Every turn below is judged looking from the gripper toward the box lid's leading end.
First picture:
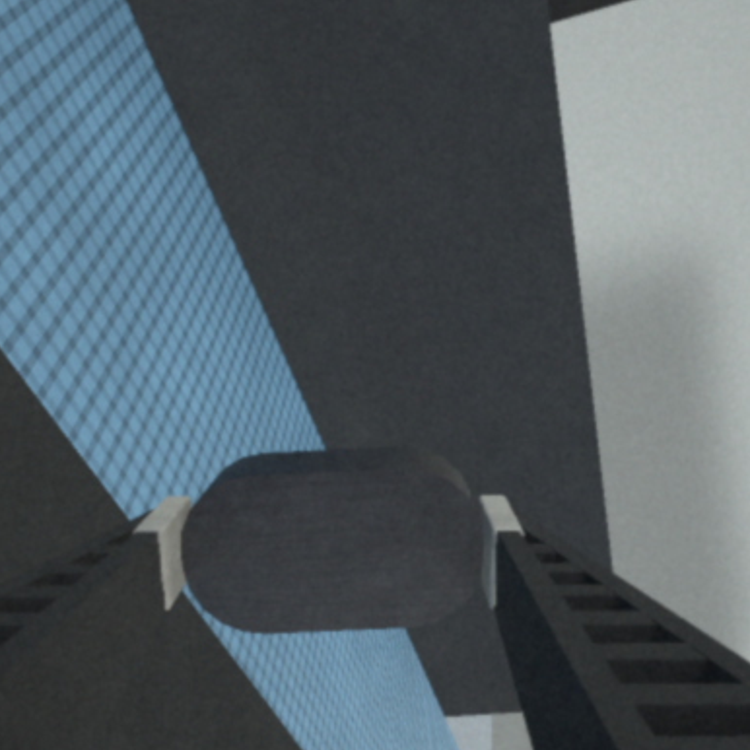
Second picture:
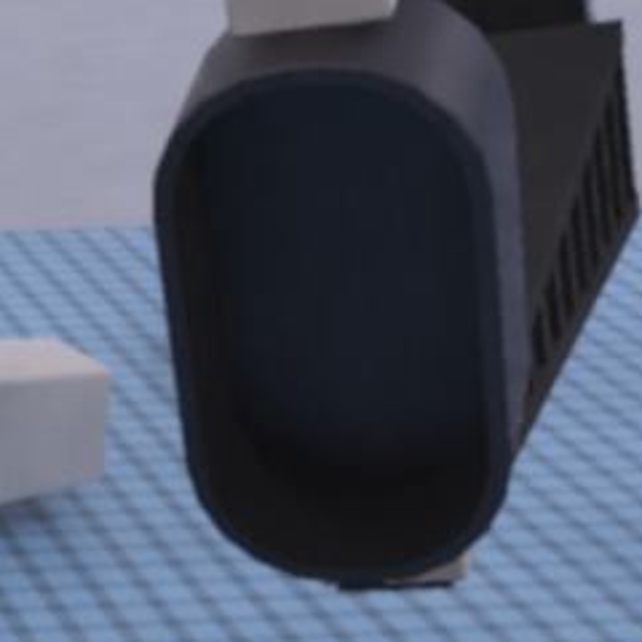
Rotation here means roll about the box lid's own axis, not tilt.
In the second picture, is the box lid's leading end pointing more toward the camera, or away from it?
Toward
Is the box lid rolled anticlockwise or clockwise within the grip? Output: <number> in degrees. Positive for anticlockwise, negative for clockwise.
3
